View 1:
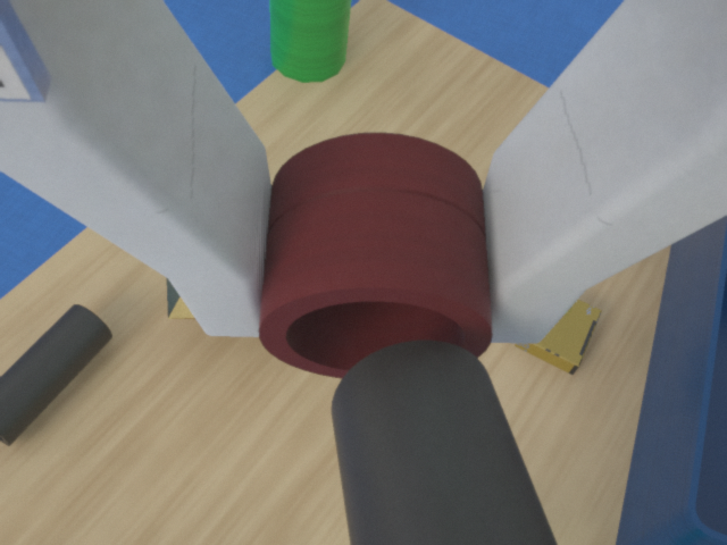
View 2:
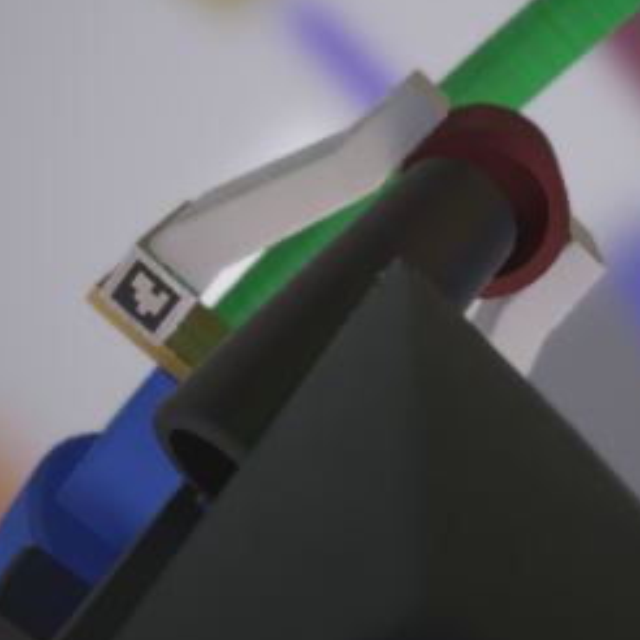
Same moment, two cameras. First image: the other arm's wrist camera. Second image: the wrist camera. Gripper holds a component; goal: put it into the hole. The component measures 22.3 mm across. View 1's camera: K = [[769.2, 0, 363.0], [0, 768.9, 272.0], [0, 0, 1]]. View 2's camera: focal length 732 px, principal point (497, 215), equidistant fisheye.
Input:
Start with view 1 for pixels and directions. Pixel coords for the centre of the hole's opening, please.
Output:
(375, 340)

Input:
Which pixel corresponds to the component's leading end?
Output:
(412, 403)

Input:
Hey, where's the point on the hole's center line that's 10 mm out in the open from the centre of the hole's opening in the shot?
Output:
(374, 408)

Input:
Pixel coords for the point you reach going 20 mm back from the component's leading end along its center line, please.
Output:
(444, 524)

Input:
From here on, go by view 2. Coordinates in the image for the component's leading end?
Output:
(455, 216)

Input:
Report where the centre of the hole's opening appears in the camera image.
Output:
(479, 217)

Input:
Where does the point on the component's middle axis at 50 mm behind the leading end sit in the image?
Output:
(270, 420)

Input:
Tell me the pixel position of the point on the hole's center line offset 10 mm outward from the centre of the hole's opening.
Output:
(478, 236)

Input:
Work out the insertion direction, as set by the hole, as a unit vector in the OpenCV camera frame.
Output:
[0.00, -0.33, 0.94]

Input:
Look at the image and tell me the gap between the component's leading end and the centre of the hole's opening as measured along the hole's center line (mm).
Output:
9.3 mm

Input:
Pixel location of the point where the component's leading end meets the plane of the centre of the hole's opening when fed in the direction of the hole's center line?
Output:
(458, 199)

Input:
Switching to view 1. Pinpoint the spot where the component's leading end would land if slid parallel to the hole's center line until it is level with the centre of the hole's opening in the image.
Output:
(411, 340)

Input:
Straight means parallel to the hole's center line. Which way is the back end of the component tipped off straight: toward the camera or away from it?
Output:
The back end is tipped toward the camera.

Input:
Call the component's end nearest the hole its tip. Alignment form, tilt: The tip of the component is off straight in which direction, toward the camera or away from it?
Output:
The tip is off straight by 27° away from the camera.

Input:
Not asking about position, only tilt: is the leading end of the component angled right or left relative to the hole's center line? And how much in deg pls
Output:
left, 10 deg

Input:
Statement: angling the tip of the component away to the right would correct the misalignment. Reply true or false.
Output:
true
